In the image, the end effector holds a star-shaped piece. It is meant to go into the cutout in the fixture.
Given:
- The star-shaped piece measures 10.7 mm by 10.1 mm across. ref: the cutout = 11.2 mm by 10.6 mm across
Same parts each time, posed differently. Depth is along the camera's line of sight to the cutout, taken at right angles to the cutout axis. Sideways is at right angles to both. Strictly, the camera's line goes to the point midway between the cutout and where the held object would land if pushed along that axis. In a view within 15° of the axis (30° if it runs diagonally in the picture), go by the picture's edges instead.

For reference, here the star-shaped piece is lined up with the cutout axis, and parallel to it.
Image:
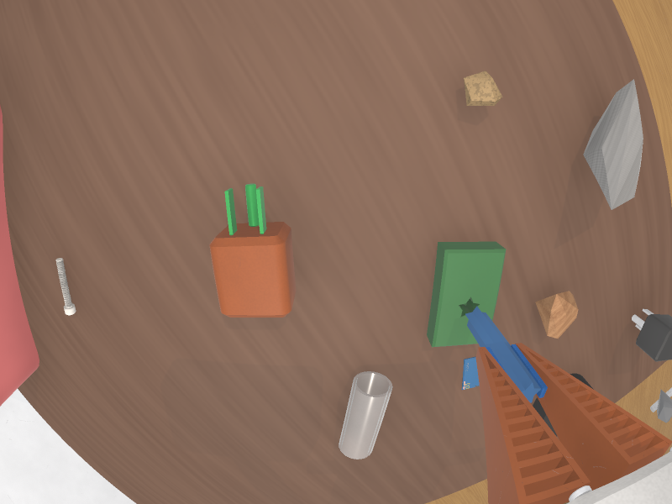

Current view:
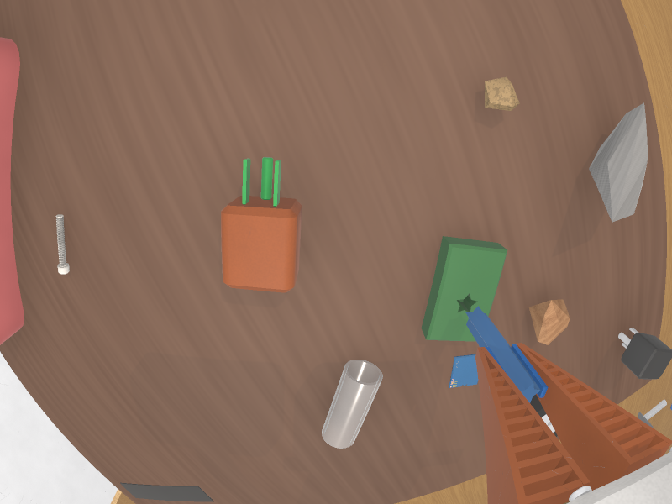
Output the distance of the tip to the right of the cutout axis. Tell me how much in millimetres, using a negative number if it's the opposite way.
0
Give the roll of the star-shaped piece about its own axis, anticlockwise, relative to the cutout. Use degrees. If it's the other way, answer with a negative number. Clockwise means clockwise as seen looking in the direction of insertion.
0
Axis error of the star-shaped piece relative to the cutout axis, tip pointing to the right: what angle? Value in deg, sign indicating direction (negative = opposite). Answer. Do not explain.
0
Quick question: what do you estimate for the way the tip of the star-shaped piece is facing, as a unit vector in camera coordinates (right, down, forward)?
[0.00, -0.30, 0.95]

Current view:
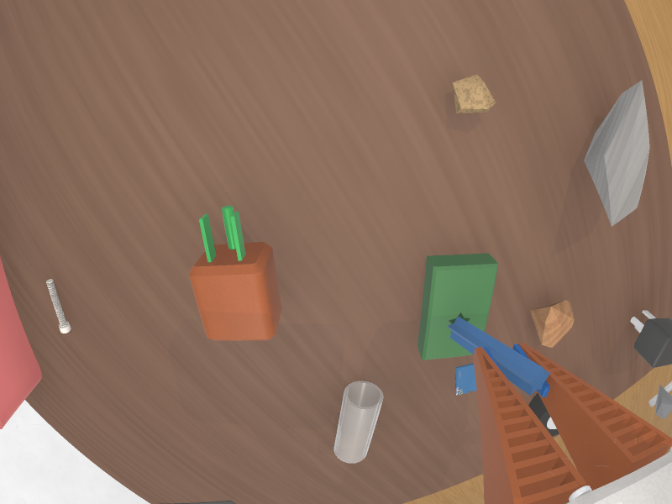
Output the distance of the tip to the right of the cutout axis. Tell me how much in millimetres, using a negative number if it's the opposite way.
-2
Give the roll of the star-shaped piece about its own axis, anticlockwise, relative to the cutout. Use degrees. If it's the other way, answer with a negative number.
-2
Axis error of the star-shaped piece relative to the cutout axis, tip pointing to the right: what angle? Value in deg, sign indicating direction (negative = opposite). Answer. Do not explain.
-18
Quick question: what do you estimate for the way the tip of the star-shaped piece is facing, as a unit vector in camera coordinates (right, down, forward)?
[-0.23, -0.13, 0.96]

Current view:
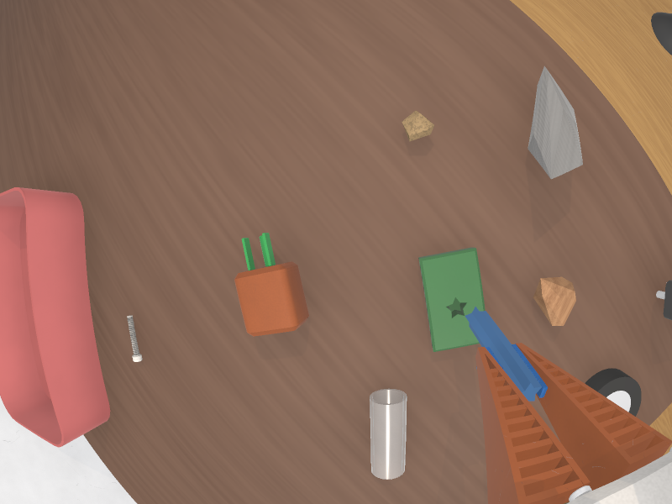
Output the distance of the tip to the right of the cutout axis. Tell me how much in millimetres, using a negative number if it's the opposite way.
5
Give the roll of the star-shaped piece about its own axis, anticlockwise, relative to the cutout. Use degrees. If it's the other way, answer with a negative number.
-2
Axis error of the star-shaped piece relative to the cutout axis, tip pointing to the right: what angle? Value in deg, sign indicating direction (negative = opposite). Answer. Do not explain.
-11
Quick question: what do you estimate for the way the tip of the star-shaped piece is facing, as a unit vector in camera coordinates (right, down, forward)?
[0.00, -0.30, 0.95]

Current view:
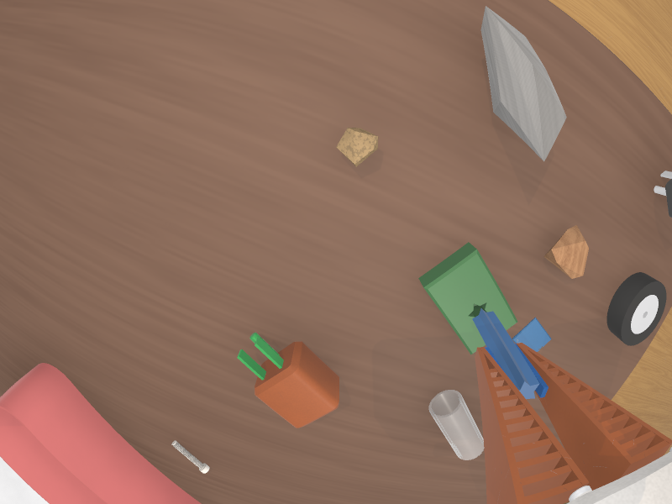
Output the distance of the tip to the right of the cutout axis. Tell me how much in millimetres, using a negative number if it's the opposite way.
0
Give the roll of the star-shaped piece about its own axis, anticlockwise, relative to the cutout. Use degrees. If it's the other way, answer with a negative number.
-16
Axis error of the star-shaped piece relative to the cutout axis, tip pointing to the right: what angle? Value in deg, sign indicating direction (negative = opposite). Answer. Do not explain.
3
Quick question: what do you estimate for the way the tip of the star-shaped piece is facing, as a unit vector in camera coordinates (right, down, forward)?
[0.10, -0.26, 0.96]

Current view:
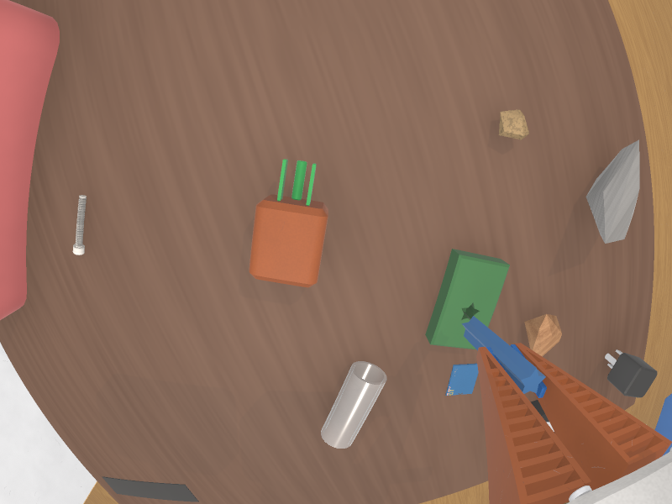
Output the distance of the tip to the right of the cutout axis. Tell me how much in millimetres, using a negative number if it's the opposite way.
-4
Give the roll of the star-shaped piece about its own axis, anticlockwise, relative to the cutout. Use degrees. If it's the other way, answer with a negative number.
8
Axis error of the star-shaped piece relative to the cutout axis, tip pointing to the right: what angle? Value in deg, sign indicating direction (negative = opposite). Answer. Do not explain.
-5
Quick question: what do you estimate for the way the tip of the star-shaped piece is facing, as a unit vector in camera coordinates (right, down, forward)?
[-0.03, -0.12, 0.99]

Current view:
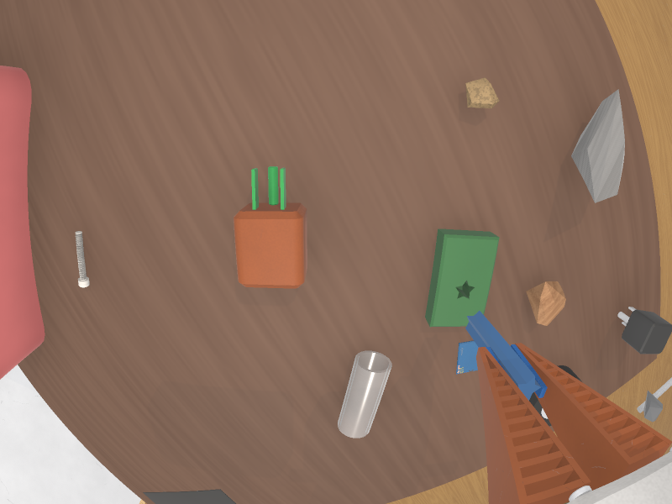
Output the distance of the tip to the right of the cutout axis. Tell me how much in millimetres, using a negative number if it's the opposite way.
-5
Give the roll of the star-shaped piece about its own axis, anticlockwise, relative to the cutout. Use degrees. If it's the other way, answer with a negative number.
-12
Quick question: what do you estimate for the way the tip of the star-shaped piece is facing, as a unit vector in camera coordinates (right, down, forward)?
[0.02, -0.22, 0.98]

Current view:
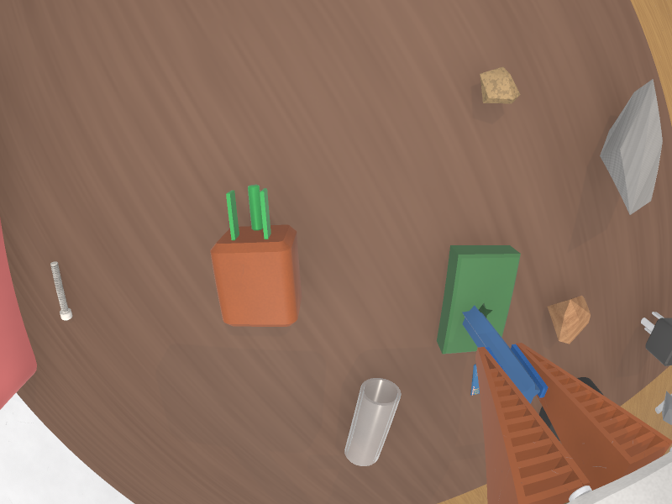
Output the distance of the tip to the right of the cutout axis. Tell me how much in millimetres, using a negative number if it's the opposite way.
-4
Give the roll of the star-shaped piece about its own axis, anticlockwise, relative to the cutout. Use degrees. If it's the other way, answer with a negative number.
-7
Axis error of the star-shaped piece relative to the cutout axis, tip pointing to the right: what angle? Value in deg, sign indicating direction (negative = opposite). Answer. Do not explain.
-2
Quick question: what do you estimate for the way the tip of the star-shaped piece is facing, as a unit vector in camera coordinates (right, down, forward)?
[-0.05, -0.32, 0.95]
